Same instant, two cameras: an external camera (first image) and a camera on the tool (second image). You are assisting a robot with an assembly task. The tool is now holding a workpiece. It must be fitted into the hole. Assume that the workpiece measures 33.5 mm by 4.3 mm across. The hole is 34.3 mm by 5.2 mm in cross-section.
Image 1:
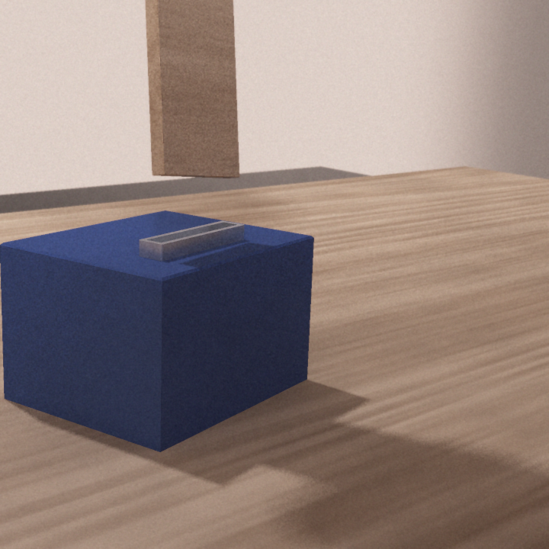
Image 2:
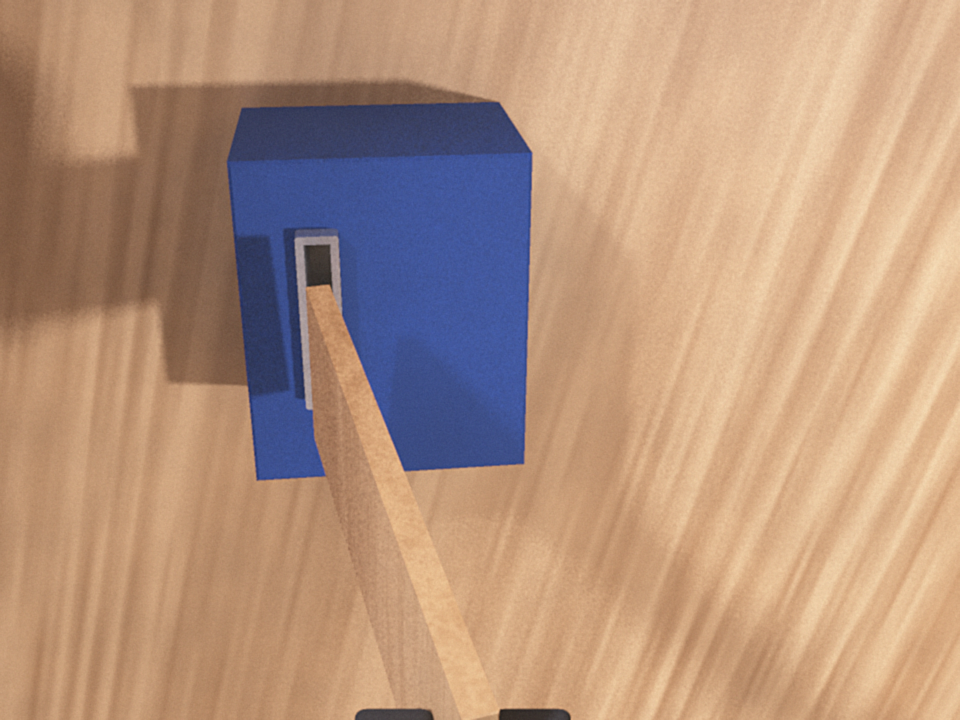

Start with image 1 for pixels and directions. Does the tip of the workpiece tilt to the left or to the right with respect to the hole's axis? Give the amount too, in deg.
Right, 3°
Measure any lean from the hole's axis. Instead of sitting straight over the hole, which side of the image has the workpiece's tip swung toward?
Right
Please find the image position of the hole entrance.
(194, 231)
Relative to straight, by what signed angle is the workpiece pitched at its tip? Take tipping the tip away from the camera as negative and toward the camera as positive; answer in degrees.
+12°
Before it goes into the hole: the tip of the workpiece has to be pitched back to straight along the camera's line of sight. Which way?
Away from the lens
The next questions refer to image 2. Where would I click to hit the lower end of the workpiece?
(321, 363)
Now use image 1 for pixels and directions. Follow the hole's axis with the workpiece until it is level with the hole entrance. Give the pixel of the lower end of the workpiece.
(196, 231)
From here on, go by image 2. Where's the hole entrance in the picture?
(321, 325)
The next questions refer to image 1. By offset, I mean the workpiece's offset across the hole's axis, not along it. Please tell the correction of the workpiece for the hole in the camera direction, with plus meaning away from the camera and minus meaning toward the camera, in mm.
-0.7 mm
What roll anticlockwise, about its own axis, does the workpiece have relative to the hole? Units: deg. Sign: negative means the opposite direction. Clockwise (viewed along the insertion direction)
0
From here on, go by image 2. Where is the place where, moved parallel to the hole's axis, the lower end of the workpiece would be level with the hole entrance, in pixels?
(321, 330)
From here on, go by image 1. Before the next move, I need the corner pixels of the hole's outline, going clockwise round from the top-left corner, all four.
(146, 239), (223, 222), (237, 224), (161, 242)
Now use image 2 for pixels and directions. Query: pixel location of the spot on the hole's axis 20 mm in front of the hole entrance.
(321, 369)
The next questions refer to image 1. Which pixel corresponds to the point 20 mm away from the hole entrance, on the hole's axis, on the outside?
(195, 160)
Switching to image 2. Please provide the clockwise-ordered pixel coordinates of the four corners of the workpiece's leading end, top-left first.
(305, 286), (329, 284), (335, 433), (314, 437)
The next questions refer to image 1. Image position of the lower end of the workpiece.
(197, 176)
